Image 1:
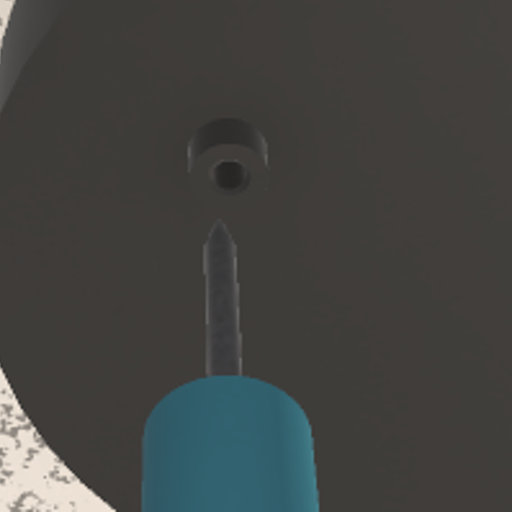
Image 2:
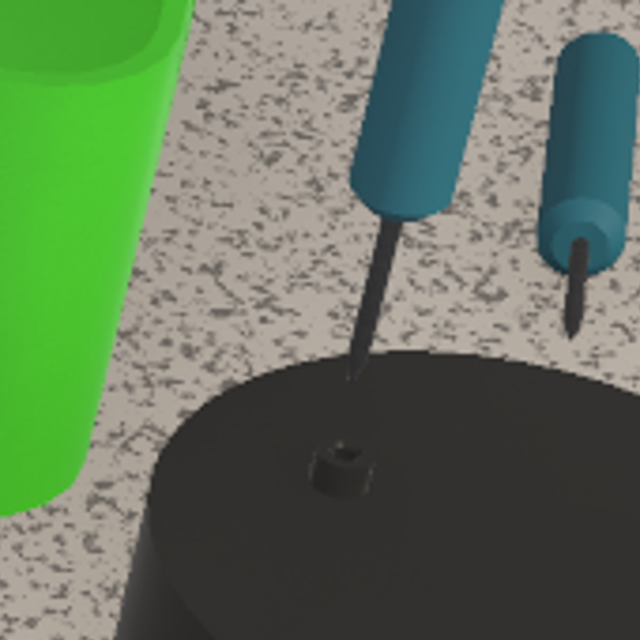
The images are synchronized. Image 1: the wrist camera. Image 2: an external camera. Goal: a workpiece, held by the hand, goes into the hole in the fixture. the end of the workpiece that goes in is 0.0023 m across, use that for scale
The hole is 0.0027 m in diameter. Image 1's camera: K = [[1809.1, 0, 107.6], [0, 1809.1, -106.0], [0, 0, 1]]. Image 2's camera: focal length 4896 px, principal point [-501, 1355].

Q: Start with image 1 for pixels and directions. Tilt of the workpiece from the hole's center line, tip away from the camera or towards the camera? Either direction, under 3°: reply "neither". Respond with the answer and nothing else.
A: neither
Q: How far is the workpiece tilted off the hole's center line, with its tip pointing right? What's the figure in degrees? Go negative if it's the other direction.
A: +1
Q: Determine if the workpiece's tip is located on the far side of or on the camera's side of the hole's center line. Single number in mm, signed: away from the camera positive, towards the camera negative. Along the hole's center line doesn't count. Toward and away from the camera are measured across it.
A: -1
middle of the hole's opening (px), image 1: [229, 177]
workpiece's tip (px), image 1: [218, 220]
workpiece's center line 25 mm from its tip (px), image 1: [227, 453]
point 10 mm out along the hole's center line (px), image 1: [234, 251]
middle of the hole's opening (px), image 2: [346, 452]
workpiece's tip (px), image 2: [351, 383]
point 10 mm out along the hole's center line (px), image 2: [367, 372]
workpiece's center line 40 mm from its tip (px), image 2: [436, 47]
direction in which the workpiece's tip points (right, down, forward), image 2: [-0.09, 0.70, 0.71]
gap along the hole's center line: 8 mm
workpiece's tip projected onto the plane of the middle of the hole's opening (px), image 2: [335, 444]
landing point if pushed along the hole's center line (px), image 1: [215, 164]
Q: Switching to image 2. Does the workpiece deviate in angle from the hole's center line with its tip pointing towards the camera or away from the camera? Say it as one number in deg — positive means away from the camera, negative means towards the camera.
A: +1
